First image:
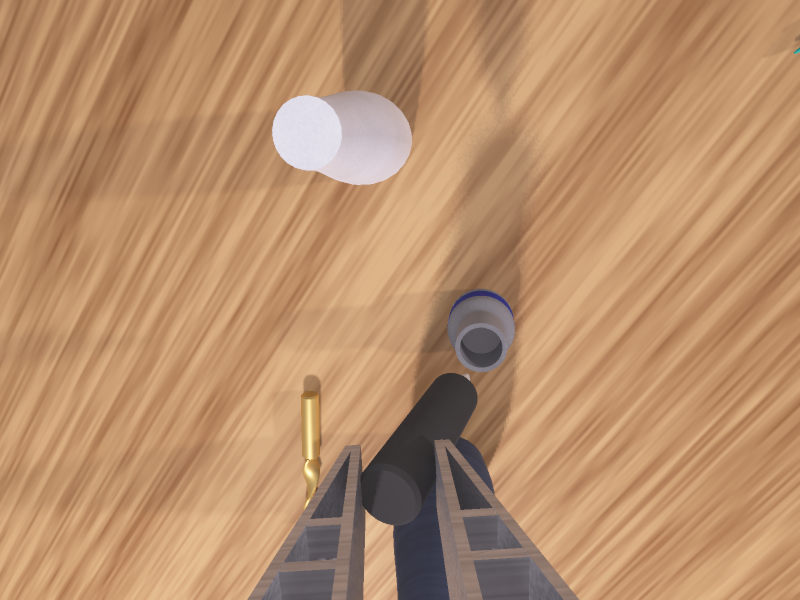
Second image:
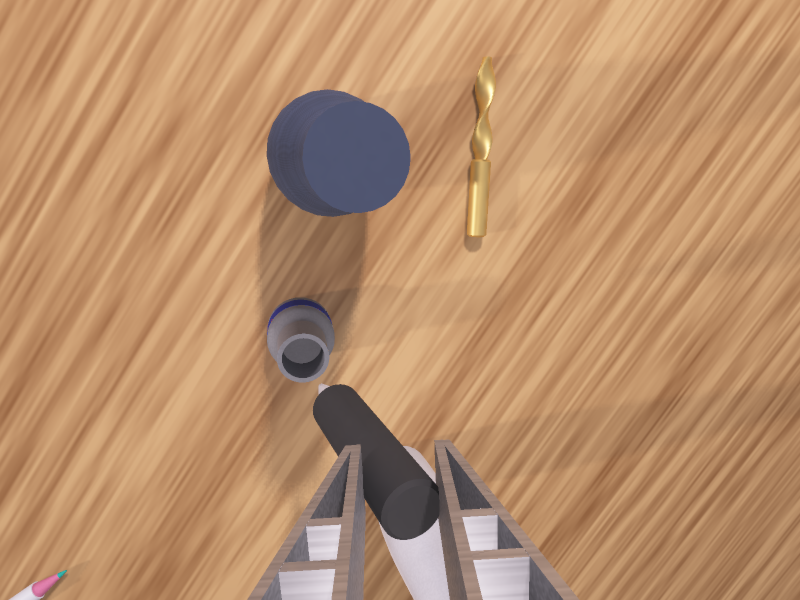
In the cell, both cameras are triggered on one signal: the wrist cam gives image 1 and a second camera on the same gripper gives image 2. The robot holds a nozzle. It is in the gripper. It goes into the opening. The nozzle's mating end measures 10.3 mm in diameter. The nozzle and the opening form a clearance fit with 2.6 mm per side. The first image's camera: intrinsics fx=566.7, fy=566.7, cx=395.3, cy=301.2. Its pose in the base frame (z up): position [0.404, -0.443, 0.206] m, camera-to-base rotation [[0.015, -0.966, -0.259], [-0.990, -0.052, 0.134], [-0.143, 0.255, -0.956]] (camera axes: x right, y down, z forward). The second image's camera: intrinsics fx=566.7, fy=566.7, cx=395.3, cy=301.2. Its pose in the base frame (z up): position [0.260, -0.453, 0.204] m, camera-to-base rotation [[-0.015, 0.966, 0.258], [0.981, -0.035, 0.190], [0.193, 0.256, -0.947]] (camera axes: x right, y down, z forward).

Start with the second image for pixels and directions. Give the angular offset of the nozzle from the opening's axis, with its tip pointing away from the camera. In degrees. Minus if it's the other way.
-1
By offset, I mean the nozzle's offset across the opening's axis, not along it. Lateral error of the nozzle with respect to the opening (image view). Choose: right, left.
Right
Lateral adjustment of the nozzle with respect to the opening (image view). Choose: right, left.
Left
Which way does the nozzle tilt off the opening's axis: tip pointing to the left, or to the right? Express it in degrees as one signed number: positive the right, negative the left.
-12
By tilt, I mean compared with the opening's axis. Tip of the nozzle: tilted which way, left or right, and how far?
12° to the left
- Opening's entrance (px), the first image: (481, 347)
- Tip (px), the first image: (466, 376)
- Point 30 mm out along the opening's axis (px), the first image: (481, 379)
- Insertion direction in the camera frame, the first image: [0.14, -0.25, 0.96]
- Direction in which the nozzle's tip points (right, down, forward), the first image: [0.35, -0.24, 0.91]
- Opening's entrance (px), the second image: (303, 358)
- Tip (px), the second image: (321, 386)
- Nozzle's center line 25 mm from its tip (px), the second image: (345, 419)
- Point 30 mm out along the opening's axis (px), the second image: (307, 391)
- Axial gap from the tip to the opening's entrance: 27.5 mm
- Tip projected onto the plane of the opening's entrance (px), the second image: (316, 356)
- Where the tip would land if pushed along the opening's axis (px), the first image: (468, 347)
